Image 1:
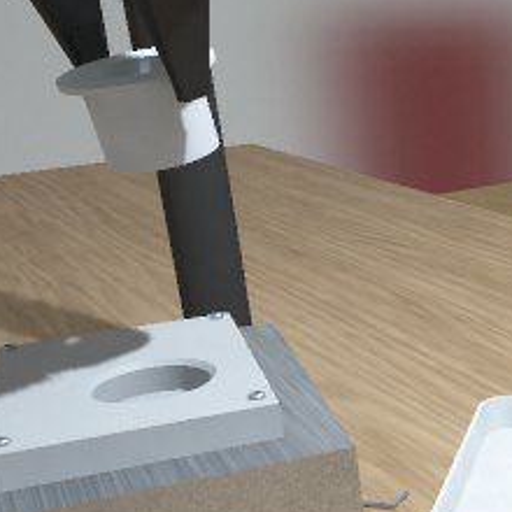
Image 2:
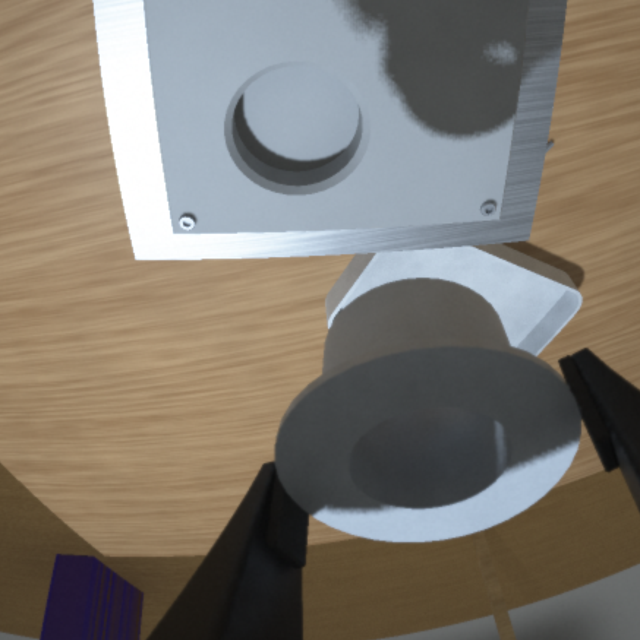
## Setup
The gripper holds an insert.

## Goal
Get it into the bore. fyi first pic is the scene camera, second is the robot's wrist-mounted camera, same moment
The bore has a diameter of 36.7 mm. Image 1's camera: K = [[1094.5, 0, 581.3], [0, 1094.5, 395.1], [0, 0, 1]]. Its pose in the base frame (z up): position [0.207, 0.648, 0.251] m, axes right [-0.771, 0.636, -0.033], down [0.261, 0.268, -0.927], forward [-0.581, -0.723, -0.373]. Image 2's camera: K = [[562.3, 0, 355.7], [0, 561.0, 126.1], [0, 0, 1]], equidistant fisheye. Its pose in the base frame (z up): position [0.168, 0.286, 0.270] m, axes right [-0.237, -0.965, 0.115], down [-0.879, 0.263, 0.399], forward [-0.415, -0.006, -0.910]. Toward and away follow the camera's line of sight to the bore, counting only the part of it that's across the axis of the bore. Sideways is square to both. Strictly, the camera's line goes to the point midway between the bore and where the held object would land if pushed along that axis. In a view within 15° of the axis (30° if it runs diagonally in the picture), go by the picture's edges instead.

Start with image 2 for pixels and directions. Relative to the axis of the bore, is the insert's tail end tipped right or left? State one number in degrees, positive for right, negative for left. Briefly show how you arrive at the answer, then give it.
Leading end at (415, 354)
20 mm back along its center line: (426, 427)
If it were straight, that would be at (438, 436)
The difference has a component of 11.2 px left
At about 6.06 px/mm, that's 11.2 / 6.06 = 1.8 mm
Its tail end leans asin(1.8 / 20) = 5° that way, so its leading end points right
=> -5
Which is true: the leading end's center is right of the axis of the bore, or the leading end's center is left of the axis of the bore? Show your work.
Leading end at (415, 354), bore at (297, 131)
Gap along the axis ≈ 68.1 mm
Pushed straight in, it lands at (368, 183)
Its miss has a component of 60.9 px right
Scale that way ≈ 3.54 px/mm
Offset = 60.9 / 3.54 = 17.2 mm
=> Right
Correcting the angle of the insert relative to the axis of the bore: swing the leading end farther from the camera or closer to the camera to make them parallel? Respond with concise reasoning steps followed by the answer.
If it were straight, the insert would be seen about 49° from end-on
It's seen about 39° from end-on
Its tail end leans 49 - 39 = 10° closer to the camera, so its leading end points farther from the camera
=> Closer
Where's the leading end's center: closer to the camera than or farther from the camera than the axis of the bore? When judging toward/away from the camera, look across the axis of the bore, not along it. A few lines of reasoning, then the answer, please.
Image 2: leading end at (415, 354), bore at (297, 131)
Image 1: leading end at (164, 153), bore at (151, 379)
Let g be the gap along the axis, d the offset away from image 2's camera, and s the offset to the right in image 2
s ≈ 17.2 mm
In image 2 it looks 43.8 mm out along the axis: 0.41 g + 0.9 d - 0.12 s = 43.8
In image 1 it looks 71.1 mm out along the axis: 0.95 g + 0.06 d + 0.32 s = 71.1
Solving: g = 67.8 mm, d = 20.1 mm
=> Farther
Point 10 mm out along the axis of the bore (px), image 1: (145, 350)
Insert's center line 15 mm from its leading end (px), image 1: (149, 107)
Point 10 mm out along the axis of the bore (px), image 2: (298, 147)
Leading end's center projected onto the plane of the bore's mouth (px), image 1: (198, 352)
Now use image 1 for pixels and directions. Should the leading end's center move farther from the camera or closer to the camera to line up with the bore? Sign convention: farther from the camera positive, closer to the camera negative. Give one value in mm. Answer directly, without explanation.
-20.9
